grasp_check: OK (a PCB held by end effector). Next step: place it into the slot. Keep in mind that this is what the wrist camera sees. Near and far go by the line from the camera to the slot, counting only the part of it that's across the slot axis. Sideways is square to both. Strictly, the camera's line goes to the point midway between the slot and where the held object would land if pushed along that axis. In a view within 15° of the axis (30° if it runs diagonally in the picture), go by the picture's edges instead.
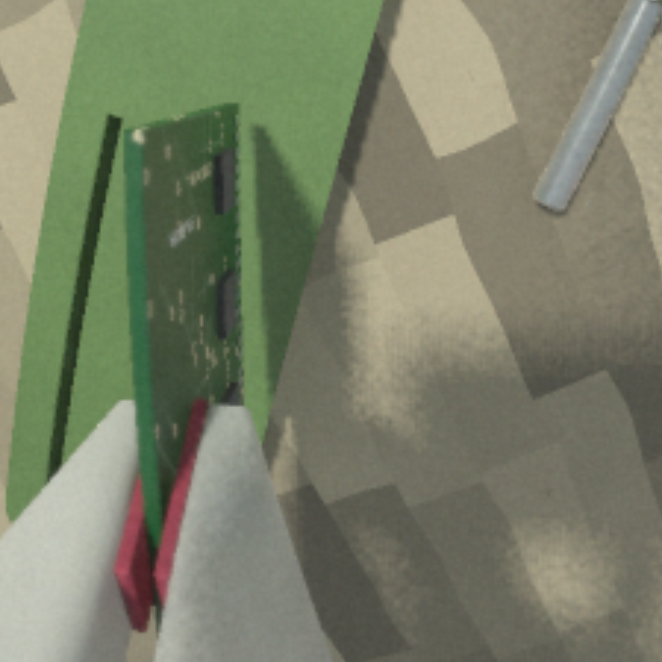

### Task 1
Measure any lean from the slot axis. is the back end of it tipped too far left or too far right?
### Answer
left

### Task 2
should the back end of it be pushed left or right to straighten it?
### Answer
right

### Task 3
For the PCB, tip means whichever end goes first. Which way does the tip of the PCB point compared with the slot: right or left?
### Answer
Right

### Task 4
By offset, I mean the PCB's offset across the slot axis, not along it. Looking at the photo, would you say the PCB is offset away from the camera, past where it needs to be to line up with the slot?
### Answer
No

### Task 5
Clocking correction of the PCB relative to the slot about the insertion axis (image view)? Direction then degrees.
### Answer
CW 15 deg

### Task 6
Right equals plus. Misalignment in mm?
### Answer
22.0 mm

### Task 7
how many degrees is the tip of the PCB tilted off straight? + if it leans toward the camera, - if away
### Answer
-6°

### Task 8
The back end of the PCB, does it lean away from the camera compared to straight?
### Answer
No
